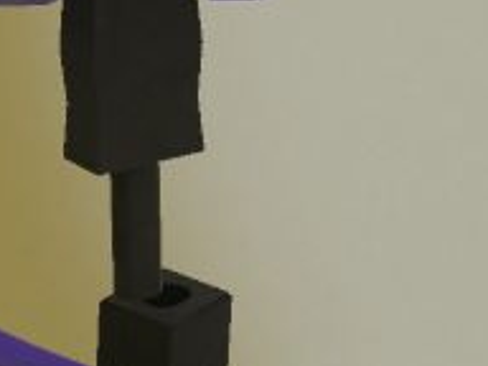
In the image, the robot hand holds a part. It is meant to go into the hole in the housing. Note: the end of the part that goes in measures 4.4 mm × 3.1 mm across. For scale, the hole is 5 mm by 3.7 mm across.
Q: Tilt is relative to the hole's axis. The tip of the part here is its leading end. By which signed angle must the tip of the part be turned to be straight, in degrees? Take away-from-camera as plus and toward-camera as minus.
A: +3°
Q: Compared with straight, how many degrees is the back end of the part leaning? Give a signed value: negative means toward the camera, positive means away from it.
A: +3°
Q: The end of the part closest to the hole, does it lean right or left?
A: It leans right.
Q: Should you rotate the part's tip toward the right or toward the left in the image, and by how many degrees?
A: Toward the left, 4°
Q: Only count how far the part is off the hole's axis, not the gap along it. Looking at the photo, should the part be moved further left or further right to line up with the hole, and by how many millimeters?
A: Further right, 2.5 mm
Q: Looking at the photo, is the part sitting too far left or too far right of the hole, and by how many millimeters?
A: Too far left, 2.5 mm
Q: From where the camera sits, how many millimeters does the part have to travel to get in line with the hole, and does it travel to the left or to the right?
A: 2.5 mm, to the right
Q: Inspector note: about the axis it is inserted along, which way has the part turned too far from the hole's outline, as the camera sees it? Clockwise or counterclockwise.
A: clockwise
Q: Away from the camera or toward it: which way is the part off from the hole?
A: toward
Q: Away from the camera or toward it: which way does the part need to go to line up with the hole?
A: away
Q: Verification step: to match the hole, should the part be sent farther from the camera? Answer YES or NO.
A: YES
